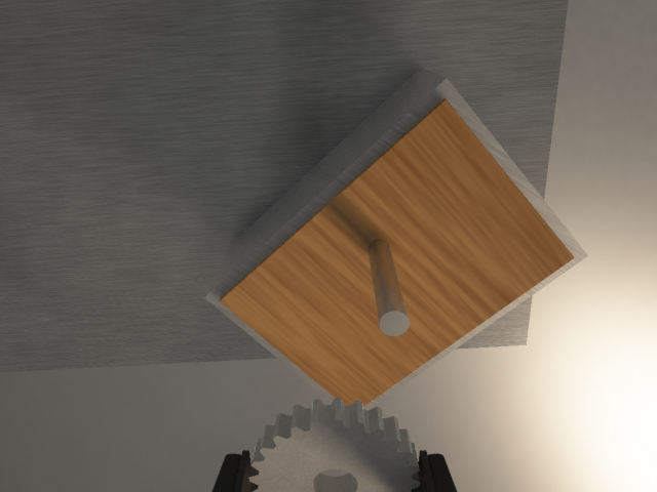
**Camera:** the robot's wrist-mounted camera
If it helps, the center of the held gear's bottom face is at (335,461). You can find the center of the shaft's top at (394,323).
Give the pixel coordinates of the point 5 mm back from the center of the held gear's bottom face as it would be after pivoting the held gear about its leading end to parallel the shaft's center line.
(335,477)

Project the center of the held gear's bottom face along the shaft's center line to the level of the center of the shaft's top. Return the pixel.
(335,378)

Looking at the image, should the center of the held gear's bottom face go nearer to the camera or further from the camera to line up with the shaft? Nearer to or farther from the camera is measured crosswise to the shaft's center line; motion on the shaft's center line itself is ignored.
nearer

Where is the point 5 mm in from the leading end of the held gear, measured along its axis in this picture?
(334,477)

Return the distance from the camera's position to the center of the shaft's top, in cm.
14.6 cm

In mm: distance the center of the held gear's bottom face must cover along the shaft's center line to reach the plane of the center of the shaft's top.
32.2 mm

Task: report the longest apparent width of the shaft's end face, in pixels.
30 px

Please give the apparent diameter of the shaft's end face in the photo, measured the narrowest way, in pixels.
25 px

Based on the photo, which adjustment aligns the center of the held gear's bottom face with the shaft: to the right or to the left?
right

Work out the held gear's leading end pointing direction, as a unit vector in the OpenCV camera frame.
[0.01, -0.41, 0.91]

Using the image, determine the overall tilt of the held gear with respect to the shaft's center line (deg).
0.2°
